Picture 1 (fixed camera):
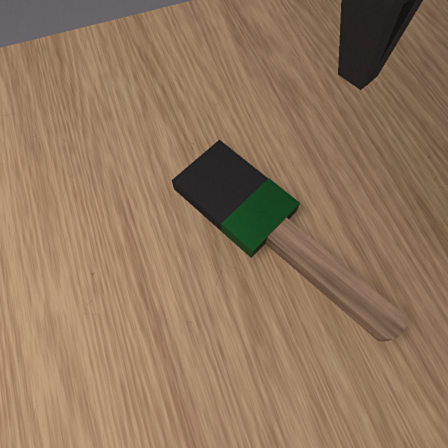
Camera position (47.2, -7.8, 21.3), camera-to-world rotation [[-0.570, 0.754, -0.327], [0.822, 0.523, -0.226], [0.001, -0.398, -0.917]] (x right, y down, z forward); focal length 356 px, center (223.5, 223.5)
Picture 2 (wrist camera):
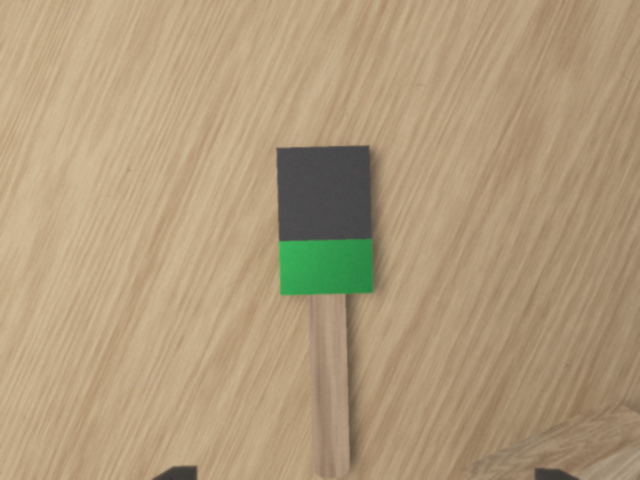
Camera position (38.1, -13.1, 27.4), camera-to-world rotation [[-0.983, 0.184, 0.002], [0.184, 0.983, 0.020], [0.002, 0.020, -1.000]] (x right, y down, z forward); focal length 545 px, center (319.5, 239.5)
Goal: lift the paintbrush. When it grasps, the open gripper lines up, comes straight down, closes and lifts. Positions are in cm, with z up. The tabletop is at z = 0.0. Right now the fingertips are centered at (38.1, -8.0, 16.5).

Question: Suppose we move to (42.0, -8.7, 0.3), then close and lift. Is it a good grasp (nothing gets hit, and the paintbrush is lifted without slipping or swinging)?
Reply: No.
